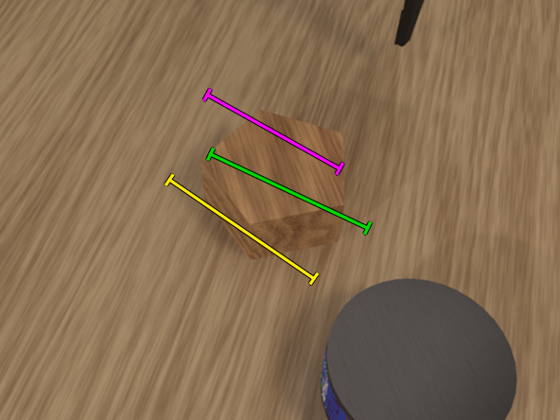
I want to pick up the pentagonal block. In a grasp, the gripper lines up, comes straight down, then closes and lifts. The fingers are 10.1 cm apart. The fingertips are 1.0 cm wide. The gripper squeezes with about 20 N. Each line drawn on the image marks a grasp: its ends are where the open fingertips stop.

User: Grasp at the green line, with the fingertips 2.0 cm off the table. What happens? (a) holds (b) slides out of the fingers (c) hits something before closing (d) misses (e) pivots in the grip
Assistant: a
